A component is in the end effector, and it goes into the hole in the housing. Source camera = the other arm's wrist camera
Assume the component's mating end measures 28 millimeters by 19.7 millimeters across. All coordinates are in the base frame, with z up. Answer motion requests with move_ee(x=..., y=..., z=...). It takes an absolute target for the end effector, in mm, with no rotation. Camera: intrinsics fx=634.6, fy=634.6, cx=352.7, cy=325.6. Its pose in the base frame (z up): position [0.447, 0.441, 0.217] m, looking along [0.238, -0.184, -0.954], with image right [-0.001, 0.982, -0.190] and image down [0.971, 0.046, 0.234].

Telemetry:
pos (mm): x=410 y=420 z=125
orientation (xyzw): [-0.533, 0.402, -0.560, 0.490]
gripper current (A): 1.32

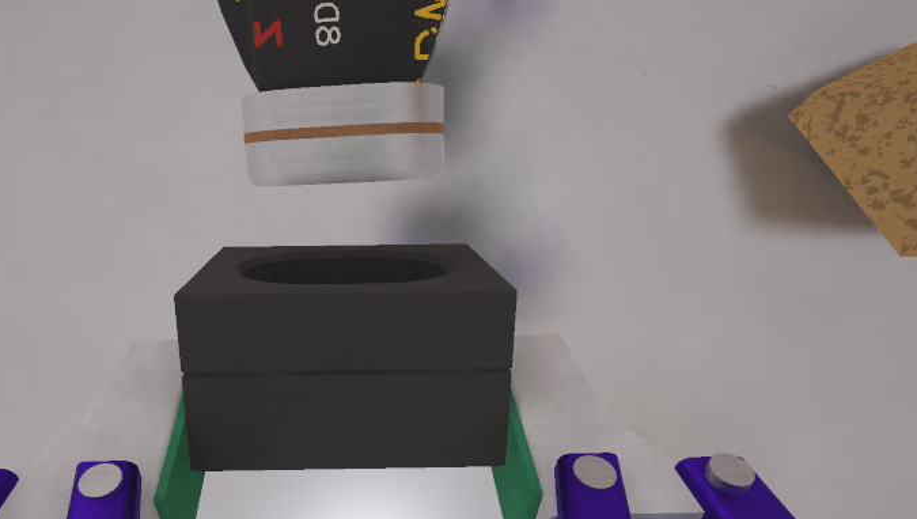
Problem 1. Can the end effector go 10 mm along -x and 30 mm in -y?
move_ee(x=400, y=390, z=125)
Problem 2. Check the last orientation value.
[-0.533, 0.402, -0.560, 0.490]
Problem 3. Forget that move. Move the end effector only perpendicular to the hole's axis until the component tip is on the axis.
move_ee(x=410, y=420, z=128)
